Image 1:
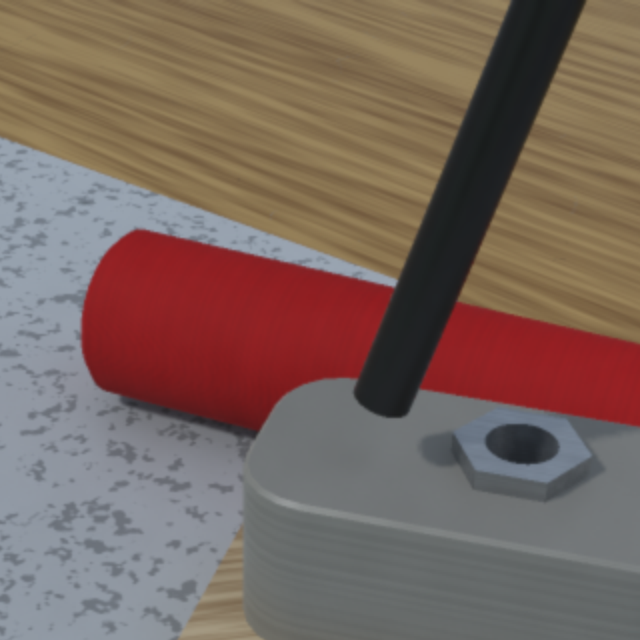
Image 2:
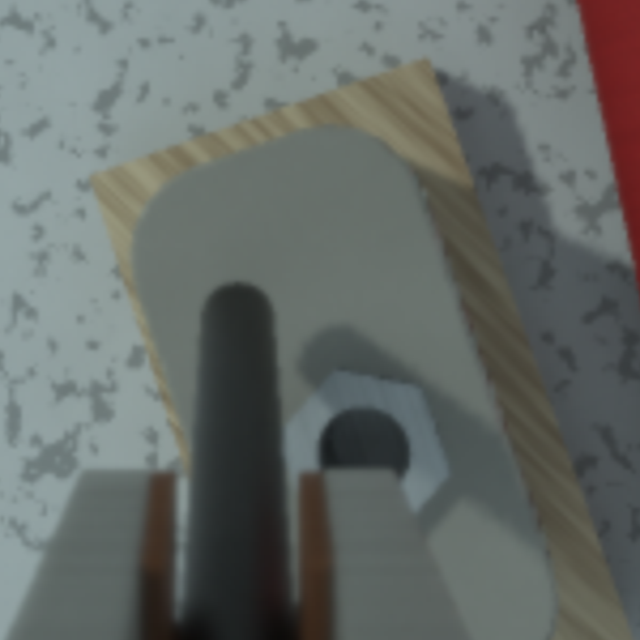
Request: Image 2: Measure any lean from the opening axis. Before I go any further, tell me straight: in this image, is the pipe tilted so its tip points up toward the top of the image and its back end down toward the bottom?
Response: Yes
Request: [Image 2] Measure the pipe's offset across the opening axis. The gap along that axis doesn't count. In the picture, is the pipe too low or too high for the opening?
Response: It's too high in the picture.
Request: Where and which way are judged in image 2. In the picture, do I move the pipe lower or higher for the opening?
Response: Move it lower in the picture.
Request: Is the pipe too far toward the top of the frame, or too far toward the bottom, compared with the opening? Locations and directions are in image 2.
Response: Too far toward the top
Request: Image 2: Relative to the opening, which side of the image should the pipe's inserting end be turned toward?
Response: Right
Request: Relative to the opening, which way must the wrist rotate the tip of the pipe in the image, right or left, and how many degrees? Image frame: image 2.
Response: Right, 8 degrees
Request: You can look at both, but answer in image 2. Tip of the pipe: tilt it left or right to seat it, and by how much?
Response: Right by 8°
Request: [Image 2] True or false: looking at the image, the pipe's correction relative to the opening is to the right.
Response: True
